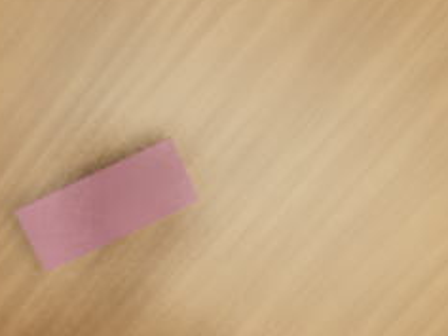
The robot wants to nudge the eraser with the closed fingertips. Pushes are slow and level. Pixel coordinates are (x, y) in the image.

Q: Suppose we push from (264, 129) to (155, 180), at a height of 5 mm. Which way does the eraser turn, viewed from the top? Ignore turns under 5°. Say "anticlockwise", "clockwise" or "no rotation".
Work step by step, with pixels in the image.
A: In the image, it goes mostly left.
The center of mass is at (107, 204).
The push's line passes through the center of mass.
Pushing left, through the center of mass, slides it with almost no turn.
Answer: no rotation
